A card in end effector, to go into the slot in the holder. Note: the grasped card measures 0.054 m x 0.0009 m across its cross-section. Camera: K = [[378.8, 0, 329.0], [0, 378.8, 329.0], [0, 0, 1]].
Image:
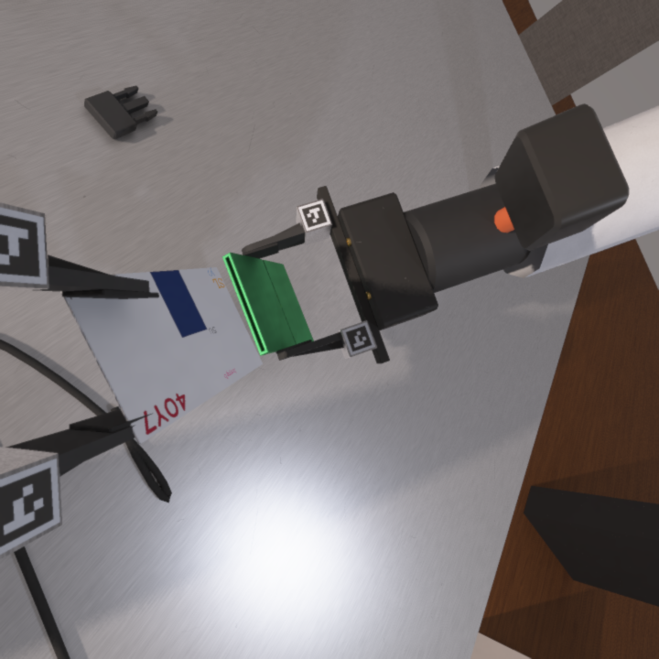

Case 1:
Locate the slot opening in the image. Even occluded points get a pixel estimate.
[244, 303]
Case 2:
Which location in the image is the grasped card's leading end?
[239, 316]
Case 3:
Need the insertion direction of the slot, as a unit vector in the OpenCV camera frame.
[0.33, -0.06, 0.94]
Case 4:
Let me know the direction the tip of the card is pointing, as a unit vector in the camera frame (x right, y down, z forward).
[0.26, -0.19, 0.95]
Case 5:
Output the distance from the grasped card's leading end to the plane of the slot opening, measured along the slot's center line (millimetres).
12.8 mm
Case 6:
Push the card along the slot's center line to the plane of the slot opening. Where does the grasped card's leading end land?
[252, 315]
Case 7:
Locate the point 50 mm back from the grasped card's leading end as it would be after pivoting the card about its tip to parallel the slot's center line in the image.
[167, 320]
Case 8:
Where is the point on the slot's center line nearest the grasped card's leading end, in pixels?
[231, 303]
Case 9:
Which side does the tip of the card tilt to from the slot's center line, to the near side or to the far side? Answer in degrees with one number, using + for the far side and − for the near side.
4
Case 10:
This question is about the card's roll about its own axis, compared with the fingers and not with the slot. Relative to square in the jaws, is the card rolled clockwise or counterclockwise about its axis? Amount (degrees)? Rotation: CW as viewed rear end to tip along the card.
Counterclockwise, 22°
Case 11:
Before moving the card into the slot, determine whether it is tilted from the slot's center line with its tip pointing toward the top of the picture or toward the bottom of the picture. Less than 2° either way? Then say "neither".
Up
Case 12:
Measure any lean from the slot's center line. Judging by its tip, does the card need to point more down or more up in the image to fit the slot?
down
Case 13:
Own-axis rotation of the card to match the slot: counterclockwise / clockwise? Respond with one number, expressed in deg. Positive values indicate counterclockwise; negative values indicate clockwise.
0
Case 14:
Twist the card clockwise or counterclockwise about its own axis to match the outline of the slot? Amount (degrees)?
0°
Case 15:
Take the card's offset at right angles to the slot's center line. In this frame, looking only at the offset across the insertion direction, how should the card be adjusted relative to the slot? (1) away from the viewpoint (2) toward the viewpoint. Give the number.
1
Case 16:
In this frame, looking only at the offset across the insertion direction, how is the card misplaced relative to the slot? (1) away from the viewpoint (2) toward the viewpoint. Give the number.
2
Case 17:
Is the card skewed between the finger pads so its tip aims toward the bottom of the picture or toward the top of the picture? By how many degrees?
Up, 8°
